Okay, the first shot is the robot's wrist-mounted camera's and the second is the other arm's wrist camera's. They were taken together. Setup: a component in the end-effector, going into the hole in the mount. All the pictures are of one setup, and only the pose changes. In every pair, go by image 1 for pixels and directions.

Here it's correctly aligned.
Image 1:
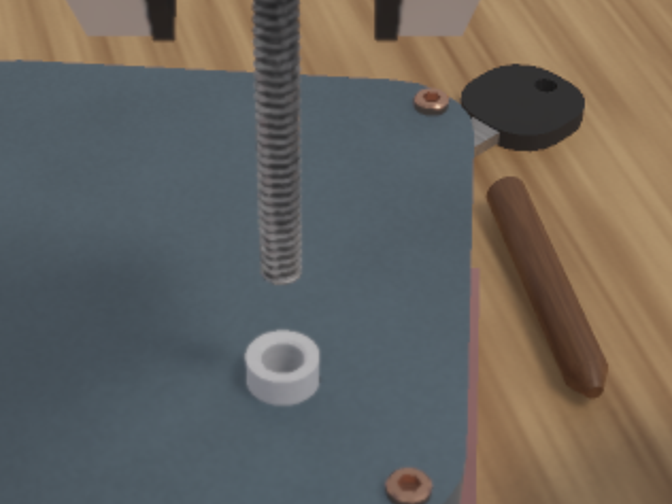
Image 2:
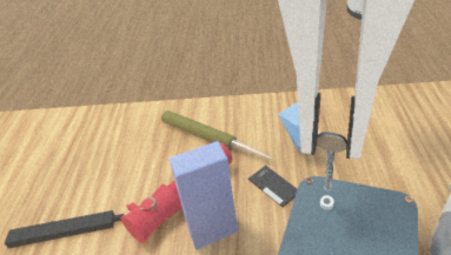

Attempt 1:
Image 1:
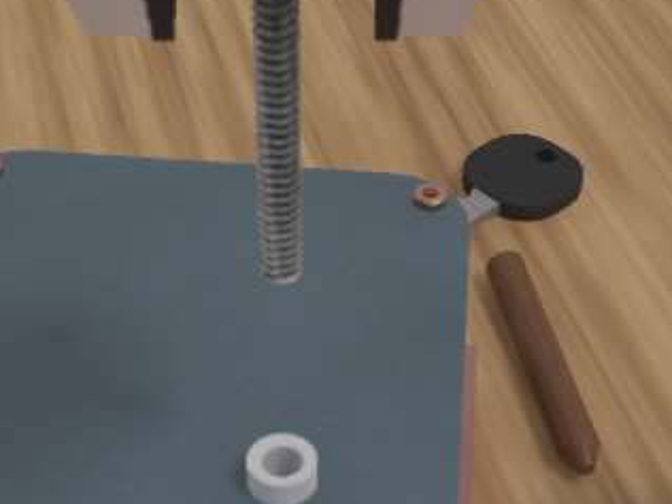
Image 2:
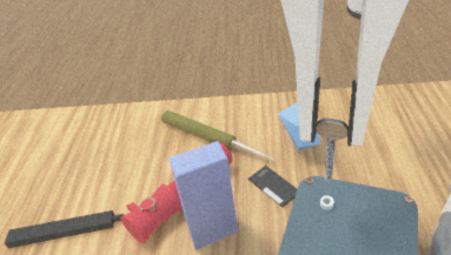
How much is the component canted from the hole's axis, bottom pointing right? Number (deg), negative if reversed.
0
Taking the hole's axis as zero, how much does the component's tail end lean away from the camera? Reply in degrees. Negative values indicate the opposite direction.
0
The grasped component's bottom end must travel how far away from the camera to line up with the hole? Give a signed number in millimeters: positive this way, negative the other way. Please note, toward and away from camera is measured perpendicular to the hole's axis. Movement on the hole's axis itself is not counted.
-3.4
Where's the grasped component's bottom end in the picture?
(281, 273)
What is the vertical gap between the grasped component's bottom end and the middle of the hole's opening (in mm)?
22.9

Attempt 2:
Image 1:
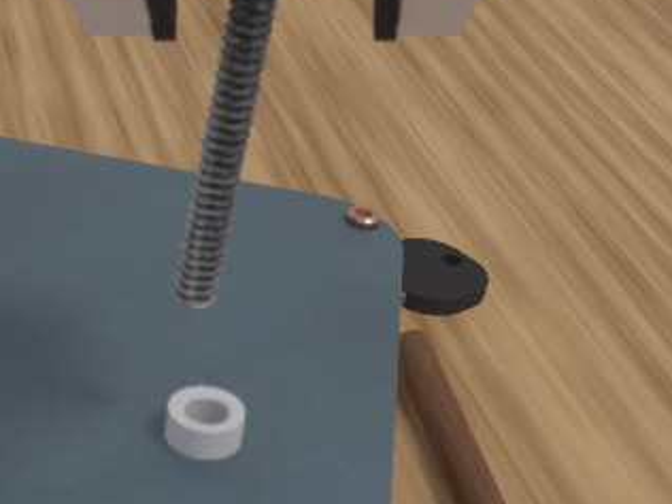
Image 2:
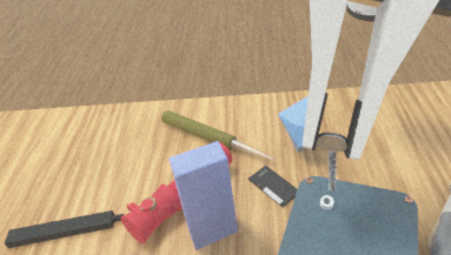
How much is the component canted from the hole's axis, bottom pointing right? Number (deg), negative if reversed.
-4
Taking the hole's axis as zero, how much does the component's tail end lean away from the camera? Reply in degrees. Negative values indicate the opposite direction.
0
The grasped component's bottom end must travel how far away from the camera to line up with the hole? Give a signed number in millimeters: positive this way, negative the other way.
-0.7
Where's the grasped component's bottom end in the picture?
(193, 298)
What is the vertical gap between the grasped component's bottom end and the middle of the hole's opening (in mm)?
11.7

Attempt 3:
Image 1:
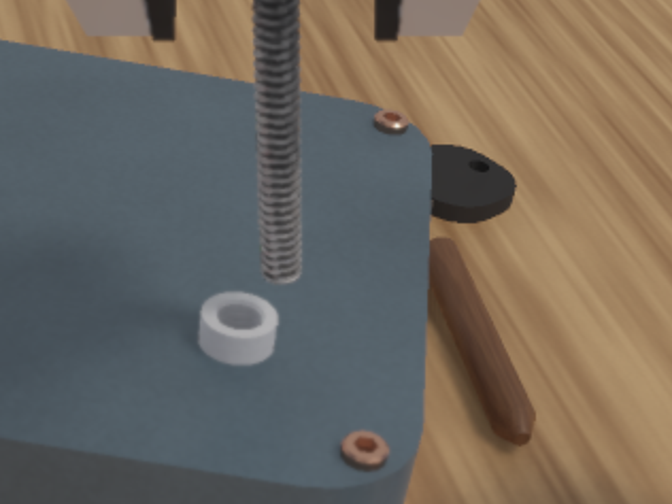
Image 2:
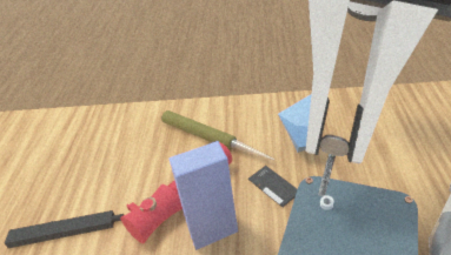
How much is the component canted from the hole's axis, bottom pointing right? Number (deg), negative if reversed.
+8
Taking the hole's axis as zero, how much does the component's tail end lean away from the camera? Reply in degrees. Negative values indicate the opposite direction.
-7
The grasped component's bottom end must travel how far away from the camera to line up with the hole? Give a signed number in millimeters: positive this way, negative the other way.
-0.3
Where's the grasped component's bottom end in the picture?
(281, 273)
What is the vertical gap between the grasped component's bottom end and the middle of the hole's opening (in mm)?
5.3

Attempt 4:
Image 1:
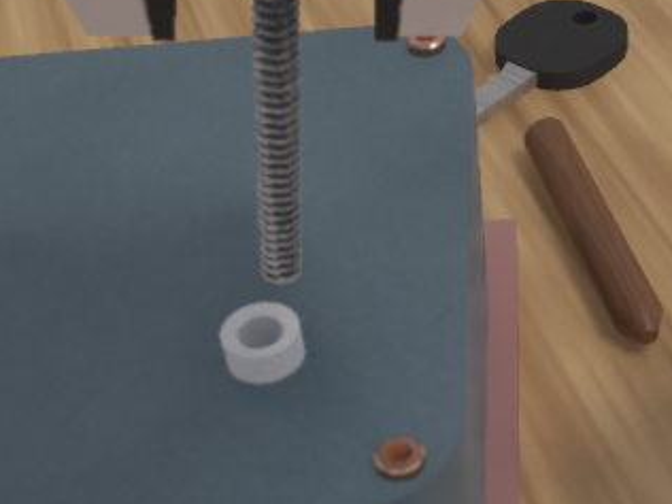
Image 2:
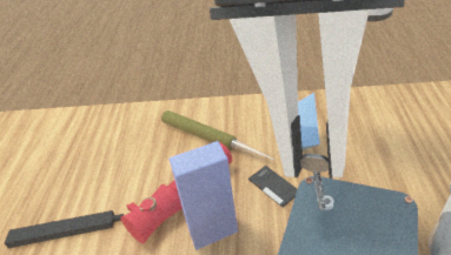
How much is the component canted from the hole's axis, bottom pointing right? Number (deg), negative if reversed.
-8
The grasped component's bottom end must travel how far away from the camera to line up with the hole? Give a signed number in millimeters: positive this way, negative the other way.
-5.6
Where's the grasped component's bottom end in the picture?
(281, 273)
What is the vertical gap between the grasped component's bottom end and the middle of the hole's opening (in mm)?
1.4

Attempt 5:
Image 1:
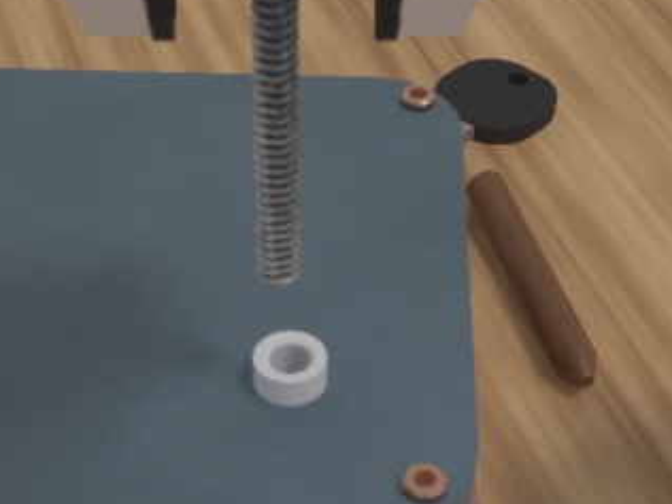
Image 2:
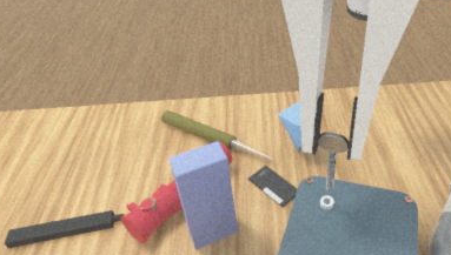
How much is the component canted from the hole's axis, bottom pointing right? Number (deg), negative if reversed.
0
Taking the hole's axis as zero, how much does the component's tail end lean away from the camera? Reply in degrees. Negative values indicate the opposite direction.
0
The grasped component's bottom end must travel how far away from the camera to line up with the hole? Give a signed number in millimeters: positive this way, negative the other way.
0.0
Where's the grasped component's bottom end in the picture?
(277, 273)
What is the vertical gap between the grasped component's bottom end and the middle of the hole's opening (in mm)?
10.9
